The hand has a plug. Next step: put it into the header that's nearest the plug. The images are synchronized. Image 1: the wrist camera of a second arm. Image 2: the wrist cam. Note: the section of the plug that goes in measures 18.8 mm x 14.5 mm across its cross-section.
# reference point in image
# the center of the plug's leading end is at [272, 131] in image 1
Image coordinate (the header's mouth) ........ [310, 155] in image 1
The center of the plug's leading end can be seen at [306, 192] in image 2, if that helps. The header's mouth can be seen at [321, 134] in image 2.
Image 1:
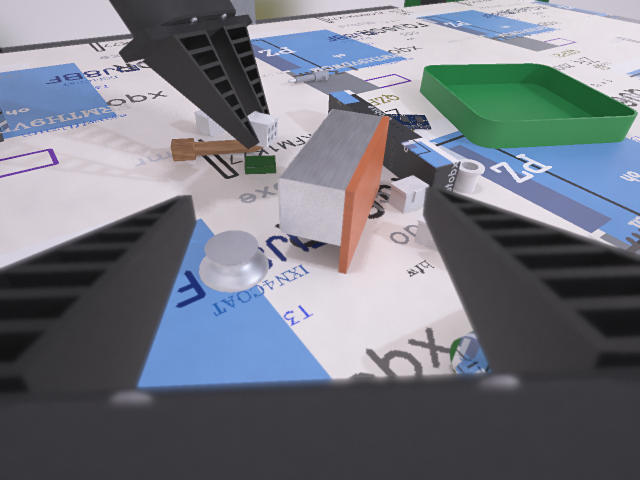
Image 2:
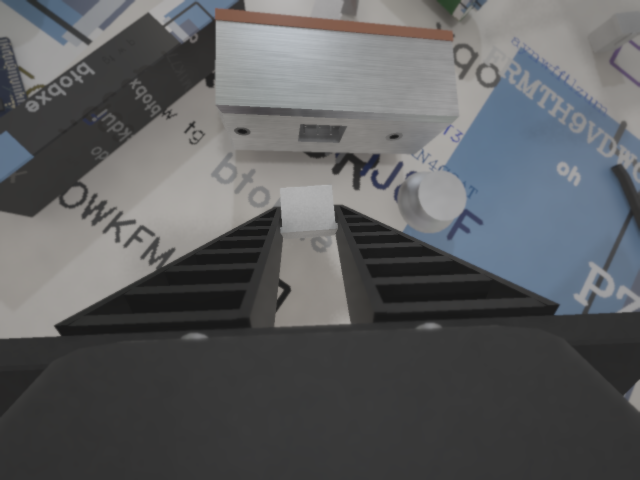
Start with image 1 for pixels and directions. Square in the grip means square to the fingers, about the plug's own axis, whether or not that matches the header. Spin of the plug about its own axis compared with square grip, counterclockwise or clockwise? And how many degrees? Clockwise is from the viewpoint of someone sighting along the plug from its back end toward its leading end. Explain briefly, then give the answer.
Across its leading end, its midline runs from [272, 142] to [273, 120]
Square in the fingers, that would run from [272, 142] to [273, 120]
So it's rolled about 0°
Final answer: 0°

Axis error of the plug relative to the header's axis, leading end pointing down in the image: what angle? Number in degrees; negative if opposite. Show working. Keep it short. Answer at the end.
Leading end at [272, 131]
10 mm back along its center line: [258, 128]
If it were straight, that would be at [258, 129]
The difference has a component of 0.5 px up in the image
At about 1.61 px/mm, that's 0.5 / 1.61 = 0.3 mm
Its back end leans asin(0.3 / 10) = 2° that way, so its leading end points down in the image
Final answer: +2

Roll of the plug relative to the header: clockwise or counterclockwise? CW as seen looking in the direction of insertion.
counterclockwise

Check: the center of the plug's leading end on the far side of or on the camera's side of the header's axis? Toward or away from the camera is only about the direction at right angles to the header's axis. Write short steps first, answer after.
Image 1: leading end at [272, 131], header at [310, 155]
Image 2: leading end at [306, 192], header at [321, 134]
Let g be the gap along the axis, d the offset away from image 1's camera, and s the offset downward in image 1
s ≈ -10.0 mm
In image 1 it looks 25.9 mm out along the axis: 0.96 g - 0.27 d - 0.01 s = 25.9
In image 2 it looks -6.7 mm across the axis (right is positive): -0.95 d + 0.3 s = -6.7
Solving: g = 28.0 mm, d = 3.9 mm
Final answer: far side
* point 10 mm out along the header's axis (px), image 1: [295, 152]
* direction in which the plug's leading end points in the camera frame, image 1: [0.96, 0.23, -0.14]
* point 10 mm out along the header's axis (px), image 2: [322, 156]
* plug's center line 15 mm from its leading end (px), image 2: [309, 230]
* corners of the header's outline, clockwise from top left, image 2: [300, 124], [347, 125], [339, 142], [297, 141]
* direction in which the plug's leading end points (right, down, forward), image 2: [-0.08, -0.98, 0.16]
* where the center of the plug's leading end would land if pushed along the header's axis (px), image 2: [304, 124]
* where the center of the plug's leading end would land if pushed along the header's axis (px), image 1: [314, 139]
